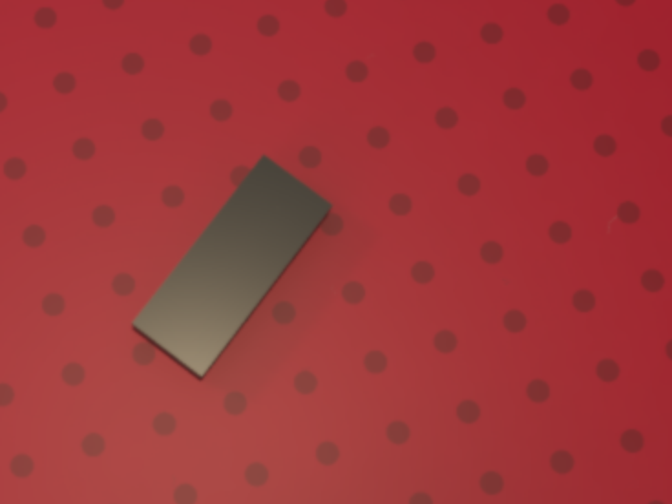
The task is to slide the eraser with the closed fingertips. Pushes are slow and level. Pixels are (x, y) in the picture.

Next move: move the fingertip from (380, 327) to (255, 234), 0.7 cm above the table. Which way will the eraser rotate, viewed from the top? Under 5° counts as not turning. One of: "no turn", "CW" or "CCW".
CCW

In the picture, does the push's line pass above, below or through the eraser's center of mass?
Above it

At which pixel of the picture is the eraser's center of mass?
(232, 268)

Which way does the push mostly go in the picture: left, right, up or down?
left
